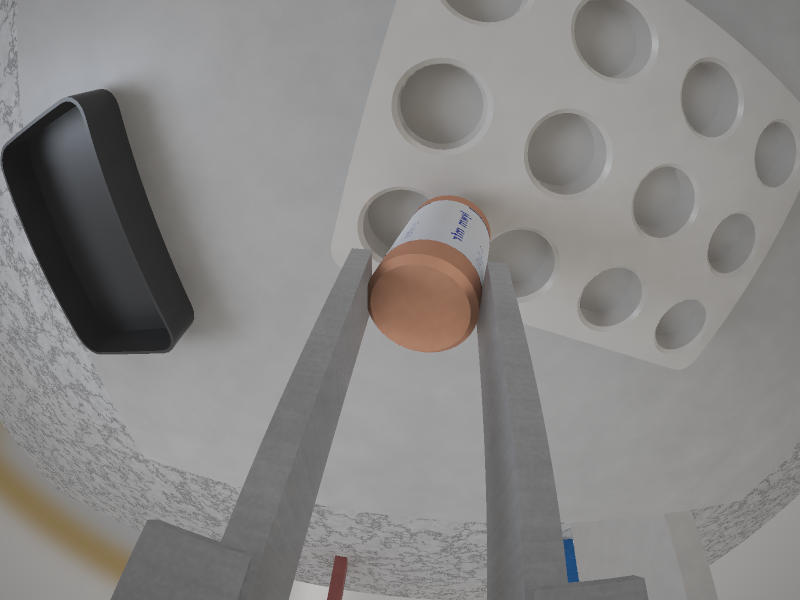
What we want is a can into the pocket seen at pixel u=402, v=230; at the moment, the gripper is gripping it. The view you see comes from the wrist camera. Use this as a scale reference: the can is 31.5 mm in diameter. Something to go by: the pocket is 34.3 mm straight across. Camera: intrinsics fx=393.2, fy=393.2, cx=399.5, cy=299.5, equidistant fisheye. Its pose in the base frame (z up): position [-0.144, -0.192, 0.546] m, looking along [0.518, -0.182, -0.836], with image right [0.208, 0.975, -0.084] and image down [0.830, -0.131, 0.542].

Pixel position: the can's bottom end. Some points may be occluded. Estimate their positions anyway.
[450, 232]
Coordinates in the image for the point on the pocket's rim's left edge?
[362, 227]
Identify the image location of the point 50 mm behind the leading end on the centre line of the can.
[424, 297]
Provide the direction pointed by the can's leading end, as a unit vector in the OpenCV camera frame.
[0.26, -0.51, 0.82]
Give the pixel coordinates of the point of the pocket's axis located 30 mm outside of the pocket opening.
[395, 263]
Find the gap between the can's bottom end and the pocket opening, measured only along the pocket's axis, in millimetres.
9.4 mm
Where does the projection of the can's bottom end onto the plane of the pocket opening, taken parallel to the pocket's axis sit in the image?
[450, 223]
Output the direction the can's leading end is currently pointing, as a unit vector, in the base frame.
[0.05, 0.17, -0.98]
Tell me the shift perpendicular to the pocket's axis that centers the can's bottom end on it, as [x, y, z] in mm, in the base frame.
[-0.4, -20.0, 0.0]
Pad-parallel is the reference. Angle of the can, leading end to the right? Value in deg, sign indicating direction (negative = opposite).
9
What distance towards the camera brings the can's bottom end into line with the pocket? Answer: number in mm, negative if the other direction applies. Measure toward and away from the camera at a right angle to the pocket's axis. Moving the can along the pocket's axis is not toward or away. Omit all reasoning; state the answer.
-4.4
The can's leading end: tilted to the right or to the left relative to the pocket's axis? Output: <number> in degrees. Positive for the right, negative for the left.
10
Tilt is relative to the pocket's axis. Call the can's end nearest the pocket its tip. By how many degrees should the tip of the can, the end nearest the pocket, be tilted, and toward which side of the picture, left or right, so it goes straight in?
10° to the left
